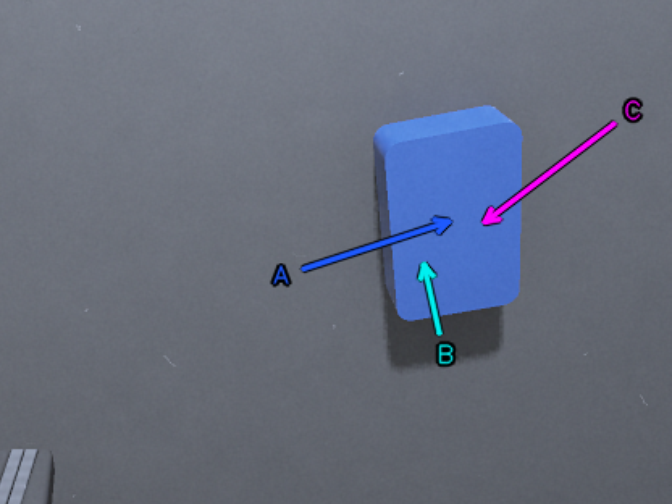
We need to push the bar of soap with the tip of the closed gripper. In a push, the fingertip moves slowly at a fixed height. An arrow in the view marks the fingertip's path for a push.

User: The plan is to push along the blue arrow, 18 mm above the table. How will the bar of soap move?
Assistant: It slides along with almost no turn.
